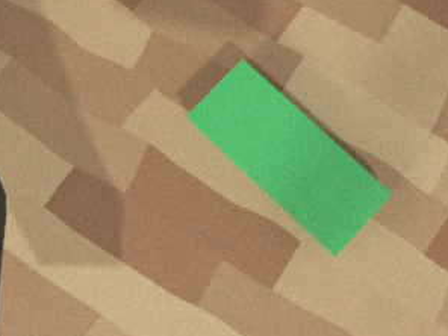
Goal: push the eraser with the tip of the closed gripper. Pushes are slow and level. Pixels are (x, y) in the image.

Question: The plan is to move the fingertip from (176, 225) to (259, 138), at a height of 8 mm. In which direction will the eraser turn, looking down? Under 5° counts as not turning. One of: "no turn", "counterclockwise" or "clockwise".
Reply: clockwise
